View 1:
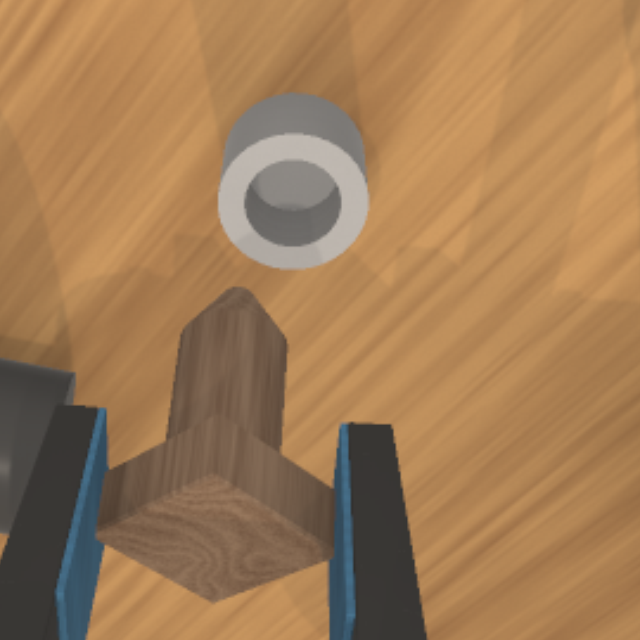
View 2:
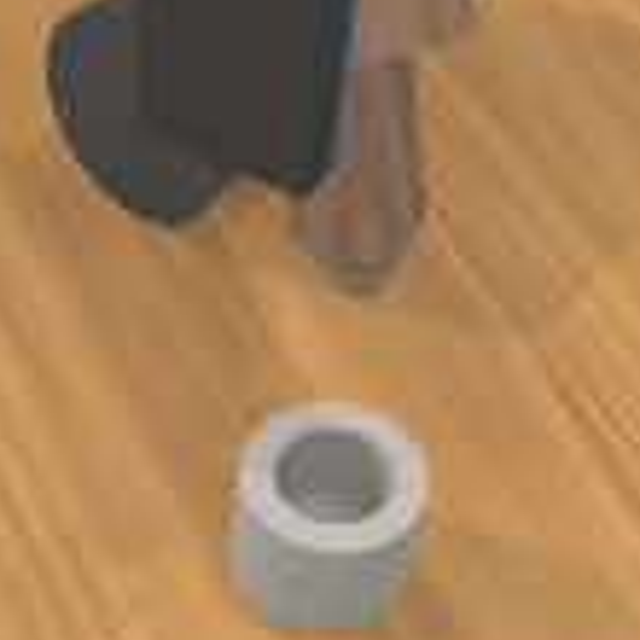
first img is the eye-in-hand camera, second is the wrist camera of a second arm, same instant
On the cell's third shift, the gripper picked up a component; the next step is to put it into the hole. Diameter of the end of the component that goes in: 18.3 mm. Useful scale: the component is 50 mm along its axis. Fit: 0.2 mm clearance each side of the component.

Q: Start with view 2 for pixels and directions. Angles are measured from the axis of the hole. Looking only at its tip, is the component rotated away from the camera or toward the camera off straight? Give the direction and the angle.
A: Toward the camera, 7°

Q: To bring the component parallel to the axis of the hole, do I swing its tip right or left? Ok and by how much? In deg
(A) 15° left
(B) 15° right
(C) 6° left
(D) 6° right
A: A

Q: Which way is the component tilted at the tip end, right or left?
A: Right

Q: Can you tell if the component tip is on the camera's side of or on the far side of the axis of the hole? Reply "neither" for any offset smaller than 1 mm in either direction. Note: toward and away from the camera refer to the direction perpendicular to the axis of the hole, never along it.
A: far side
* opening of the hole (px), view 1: (292, 204)
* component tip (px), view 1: (238, 297)
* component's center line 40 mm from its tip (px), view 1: (218, 491)
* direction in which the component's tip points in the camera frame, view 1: [0.10, -0.78, 0.61]
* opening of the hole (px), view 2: (334, 475)
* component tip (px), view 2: (366, 286)
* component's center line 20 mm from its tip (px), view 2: (349, 156)
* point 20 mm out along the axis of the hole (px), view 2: (351, 384)
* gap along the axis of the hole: 29.4 mm
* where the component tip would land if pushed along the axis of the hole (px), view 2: (340, 427)
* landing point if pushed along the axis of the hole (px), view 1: (245, 218)

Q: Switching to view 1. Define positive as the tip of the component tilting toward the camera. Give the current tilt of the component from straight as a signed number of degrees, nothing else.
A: 17

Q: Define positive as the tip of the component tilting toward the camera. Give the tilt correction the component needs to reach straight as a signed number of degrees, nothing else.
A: -17
